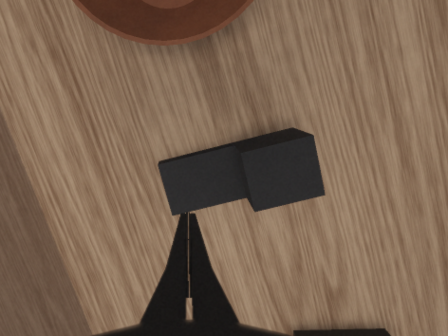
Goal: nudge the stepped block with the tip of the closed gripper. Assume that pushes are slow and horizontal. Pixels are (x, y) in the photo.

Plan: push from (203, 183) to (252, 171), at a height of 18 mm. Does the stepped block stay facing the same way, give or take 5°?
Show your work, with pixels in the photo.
In the photo, it goes mostly right.
The center of mass is at (253, 170).
The push's line passes through the center of mass.
Pushing right, through the center of mass, slides it with almost no turn.
Answer: Yes
